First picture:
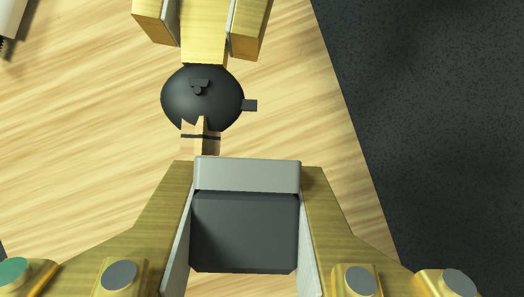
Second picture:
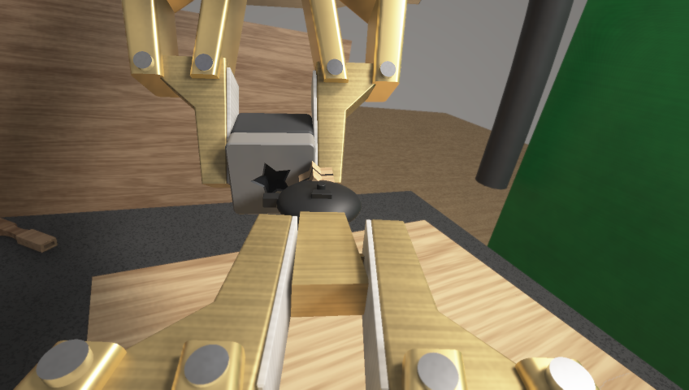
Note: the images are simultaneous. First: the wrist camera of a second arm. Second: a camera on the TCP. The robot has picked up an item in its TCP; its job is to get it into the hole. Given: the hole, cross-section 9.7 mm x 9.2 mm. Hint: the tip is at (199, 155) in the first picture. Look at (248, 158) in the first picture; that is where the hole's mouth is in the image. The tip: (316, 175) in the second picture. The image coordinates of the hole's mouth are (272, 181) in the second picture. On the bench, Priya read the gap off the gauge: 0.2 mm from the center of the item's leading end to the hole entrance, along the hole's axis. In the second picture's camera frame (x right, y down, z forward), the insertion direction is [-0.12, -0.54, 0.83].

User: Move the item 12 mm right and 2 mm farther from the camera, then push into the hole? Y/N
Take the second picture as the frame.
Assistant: No. That move goes the wrong way. Turn the item 2° counterclockwise, as seen from its back end. Shift the item 12 mm left and 2 mm farther from the camera. Then push it straight in.
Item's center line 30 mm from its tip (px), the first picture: (206, 31)
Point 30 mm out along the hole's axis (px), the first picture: (254, 38)
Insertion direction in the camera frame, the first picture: [-0.05, 1.00, -0.04]
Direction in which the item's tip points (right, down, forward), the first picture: [-0.05, 1.00, -0.04]
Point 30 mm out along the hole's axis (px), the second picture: (264, 259)
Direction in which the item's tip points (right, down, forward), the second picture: [-0.12, -0.54, 0.83]
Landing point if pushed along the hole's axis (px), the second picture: (316, 175)
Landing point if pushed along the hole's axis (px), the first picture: (199, 155)
